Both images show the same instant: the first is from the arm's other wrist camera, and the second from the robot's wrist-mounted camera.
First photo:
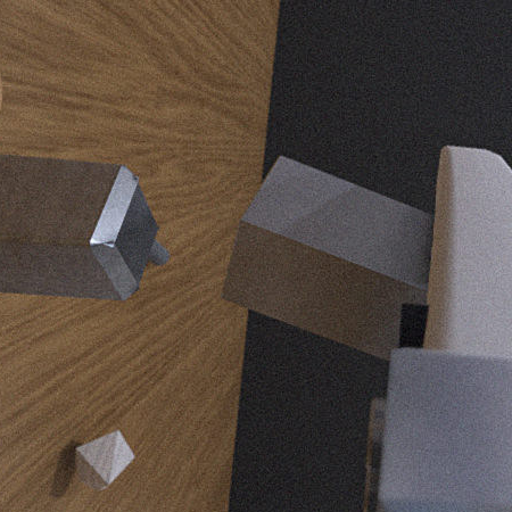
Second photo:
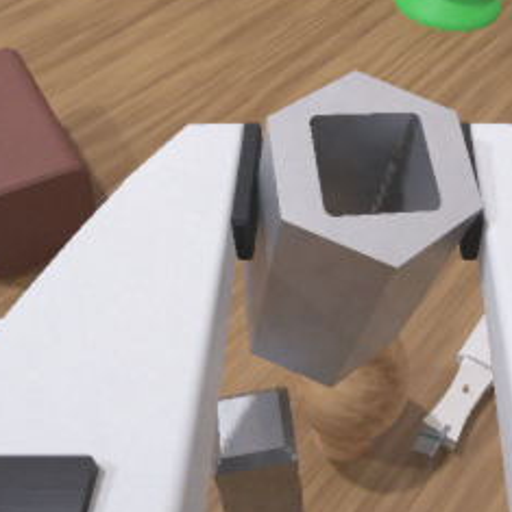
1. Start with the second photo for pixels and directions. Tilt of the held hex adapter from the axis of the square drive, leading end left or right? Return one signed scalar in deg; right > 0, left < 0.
-9
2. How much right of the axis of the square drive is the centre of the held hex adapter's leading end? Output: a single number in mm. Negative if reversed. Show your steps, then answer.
Leading end at (318, 306), square drive at (250, 423)
Gap along the axis ≈ 11.1 mm
Pushed straight on, it lands at (321, 346)
Its miss has a component of 79.7 px right
Scale that way ≈ 6.43 px/mm
Offset = 79.7 / 6.43 = 12.4 mm
So: 12.4
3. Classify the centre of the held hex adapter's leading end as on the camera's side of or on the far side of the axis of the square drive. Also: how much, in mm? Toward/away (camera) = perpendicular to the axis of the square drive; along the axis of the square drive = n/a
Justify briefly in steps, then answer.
The second photo: leading end at (318, 306), square drive at (250, 423)
The first photo: leading end at (258, 231), square drive at (138, 235)
Let g be the gap along the axis, d the offset away from the second photo's camera, and s the offset to the right in the second photo
s ≈ 12.4 mm
In the second photo it looks 14.3 mm out along the axis: 0.48 g + 0.87 d - 0.09 s = 14.3
In the first photo it looks 16.5 mm out along the axis: 0.93 g + 0.22 d + 0.3 s = 16.5
Solving: g = 11.0 mm, d = 11.7 mm
So: Far side, 11.7 mm
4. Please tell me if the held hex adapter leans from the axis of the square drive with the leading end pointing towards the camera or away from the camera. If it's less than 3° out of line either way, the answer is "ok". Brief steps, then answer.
Leading end at (318, 306)
30 mm back along its center line: (355, 212)
If it were straight, that would be at (310, 167)
The difference has a component of 43.2 px towards the camera
At about 5.82 px/mm, that's 43.2 / 5.82 = 7.4 mm
Its tail end leans asin(7.4 / 30) = 14° that way, so its leading end points away from the camera
So: Away
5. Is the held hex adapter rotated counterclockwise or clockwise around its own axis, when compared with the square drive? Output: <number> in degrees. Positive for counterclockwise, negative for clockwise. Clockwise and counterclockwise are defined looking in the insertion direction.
0
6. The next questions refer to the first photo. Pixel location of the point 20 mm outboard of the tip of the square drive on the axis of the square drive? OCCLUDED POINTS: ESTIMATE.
(300, 247)
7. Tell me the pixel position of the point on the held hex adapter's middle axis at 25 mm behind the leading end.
(410, 289)
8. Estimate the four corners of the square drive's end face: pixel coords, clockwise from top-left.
(137, 175), (160, 227), (138, 292), (110, 244)
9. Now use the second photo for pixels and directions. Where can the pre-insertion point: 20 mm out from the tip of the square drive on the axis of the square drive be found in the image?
(235, 350)
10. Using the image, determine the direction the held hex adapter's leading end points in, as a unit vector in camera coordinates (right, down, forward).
[-0.19, 0.53, 0.83]
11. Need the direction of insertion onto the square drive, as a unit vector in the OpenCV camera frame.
[0.00, 0.71, 0.70]
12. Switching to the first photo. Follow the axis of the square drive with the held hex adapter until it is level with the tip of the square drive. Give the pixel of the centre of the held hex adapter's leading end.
(184, 225)
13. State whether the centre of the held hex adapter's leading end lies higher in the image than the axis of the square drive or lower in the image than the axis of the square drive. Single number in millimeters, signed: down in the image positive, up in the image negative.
-1.8
